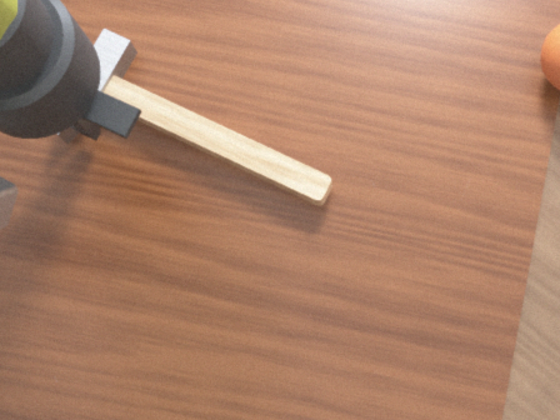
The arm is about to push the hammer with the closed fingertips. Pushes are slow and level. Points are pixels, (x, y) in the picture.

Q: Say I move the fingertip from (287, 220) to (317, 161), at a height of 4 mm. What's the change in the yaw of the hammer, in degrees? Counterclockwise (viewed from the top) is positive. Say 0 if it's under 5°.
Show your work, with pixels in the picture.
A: In the picture, it goes mostly up.
The center of mass is at (112, 87).
The push's line passes right of the center of mass.
Pushing up, right of the center of mass, turns it counterclockwise.
Answer: 11
